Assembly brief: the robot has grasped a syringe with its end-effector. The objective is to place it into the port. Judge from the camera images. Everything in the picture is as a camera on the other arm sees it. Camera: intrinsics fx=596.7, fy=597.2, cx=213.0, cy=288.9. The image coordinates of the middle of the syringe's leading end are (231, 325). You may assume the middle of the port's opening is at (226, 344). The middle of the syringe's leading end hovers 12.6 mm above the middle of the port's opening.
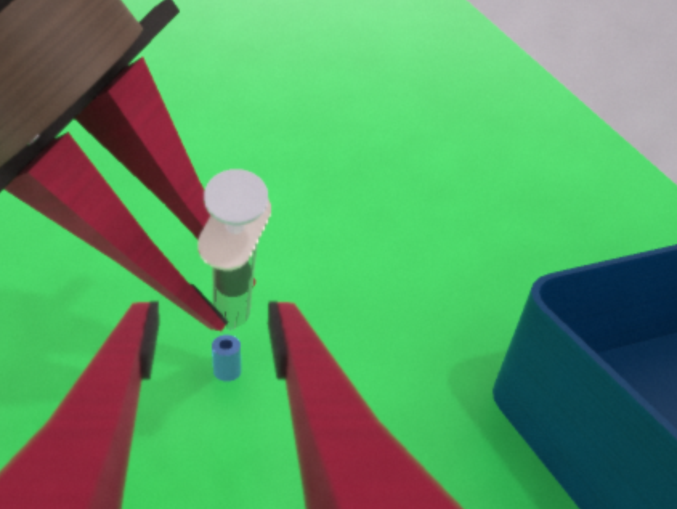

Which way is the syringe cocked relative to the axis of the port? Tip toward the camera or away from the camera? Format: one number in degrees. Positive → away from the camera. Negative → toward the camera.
24
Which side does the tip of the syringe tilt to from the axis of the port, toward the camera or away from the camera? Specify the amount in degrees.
away, 24°
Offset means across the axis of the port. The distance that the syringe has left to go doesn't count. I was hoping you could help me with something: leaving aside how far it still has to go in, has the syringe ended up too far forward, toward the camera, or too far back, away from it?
forward
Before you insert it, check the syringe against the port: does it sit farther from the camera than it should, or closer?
Closer
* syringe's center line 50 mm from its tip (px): (233, 266)
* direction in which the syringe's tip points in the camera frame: [0.01, 0.43, 0.90]
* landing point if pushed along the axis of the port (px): (231, 347)
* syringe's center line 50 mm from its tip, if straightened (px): (226, 219)
